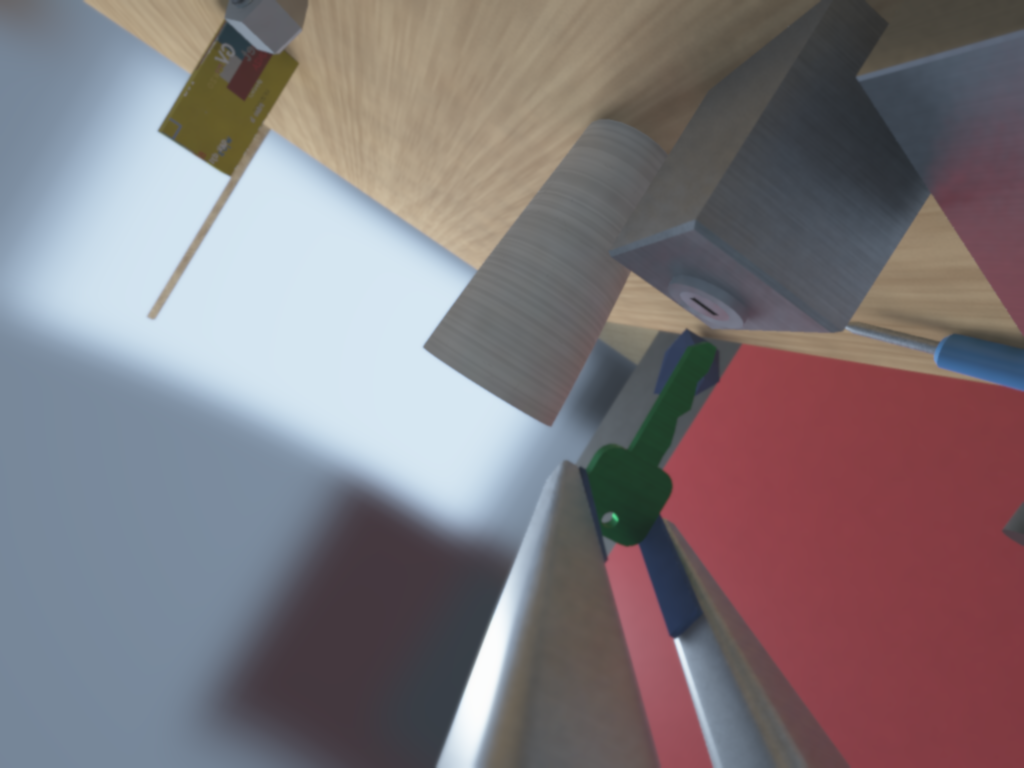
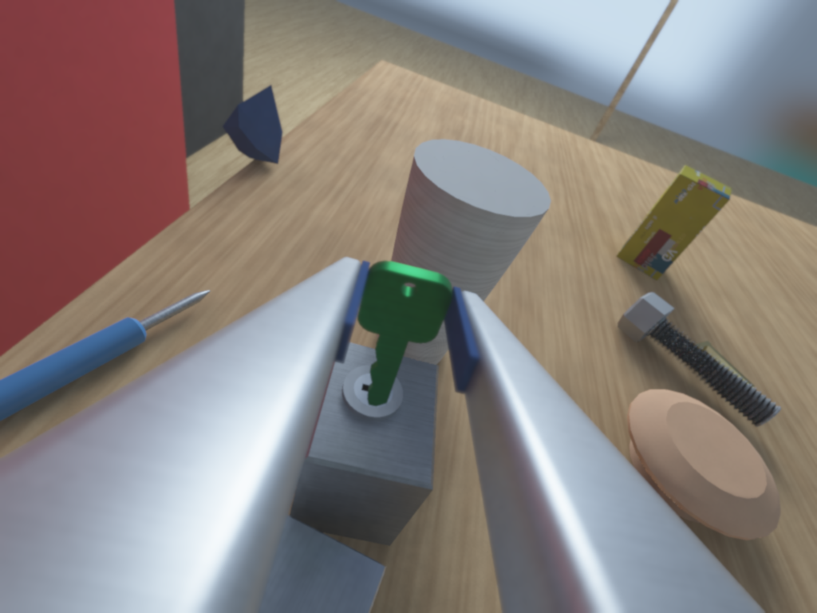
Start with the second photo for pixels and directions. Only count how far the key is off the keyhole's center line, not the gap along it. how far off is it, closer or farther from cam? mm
closer, 12.5 mm
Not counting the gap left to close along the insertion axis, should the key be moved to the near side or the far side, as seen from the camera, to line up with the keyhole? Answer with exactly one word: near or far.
far
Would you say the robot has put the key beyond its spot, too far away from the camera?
No
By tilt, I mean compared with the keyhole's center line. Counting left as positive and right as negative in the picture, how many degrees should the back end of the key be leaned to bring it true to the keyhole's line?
-3°
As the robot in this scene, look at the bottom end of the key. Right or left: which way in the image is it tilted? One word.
right
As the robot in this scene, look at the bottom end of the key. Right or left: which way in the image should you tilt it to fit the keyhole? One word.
left
